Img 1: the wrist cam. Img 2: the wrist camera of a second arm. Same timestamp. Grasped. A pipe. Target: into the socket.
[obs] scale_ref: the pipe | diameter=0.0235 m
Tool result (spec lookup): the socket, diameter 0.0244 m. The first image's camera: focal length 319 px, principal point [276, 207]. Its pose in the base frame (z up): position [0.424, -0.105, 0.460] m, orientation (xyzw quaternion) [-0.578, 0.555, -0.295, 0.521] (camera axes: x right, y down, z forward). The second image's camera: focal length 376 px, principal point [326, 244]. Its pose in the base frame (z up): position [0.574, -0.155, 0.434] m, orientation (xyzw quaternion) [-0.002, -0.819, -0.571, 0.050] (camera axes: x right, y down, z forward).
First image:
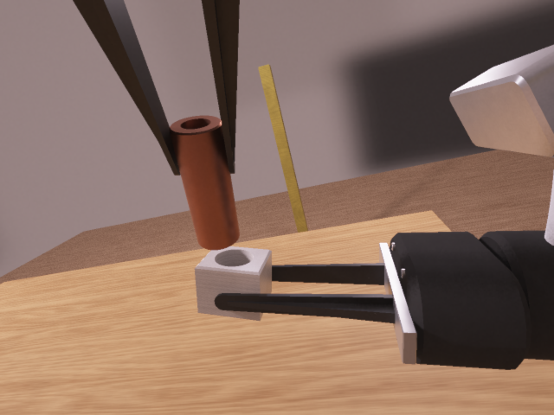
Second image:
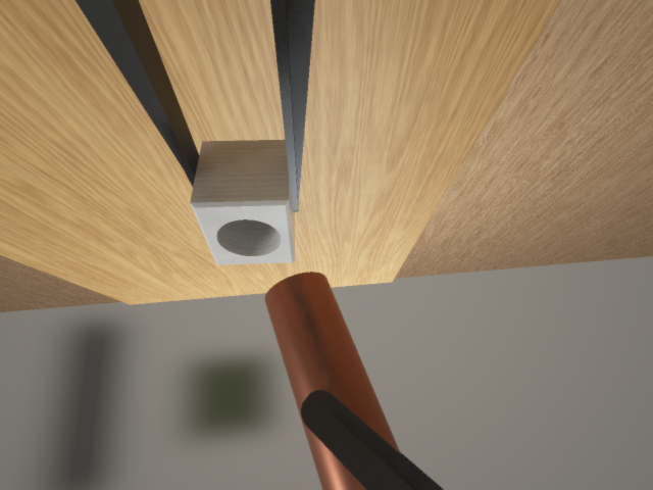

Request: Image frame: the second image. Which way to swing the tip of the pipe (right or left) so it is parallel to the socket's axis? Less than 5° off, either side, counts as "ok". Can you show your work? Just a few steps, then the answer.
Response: Tip at [296, 290]
30 mm back along its center line: [325, 370]
If it were straight, that would be at [297, 376]
The difference has a component of 28.3 px right
At about 3.16 px/mm, that's 28.3 / 3.16 = 9.0 mm
Its tail end leans asin(9.0 / 30) = 17° that way, so its tip points left
So: Right

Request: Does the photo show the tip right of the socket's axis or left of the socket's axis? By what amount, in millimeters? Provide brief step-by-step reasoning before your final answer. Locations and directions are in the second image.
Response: Tip at [296, 290], socket at [249, 239]
Gap along the axis ≈ 21.6 mm
Pushed straight in, it lands at [296, 241]
Its miss has a component of 46.9 px right
Scale that way ≈ 2.61 px/mm
Offset = 46.9 / 2.61 = 18.0 mm
So: 18.0 mm right
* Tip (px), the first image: [218, 236]
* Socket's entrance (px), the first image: [234, 257]
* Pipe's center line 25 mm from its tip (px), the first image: [211, 198]
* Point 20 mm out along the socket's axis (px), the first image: [233, 227]
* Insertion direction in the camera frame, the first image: [-0.01, 0.95, 0.30]
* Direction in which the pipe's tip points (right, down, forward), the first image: [0.06, 0.82, 0.57]
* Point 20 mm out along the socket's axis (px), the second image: [245, 285]
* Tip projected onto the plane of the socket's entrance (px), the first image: [220, 270]

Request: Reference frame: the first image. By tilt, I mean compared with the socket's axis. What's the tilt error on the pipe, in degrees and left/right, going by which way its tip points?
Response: 6° right

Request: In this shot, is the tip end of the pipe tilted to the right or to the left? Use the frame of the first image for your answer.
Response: It's tilted to the right.
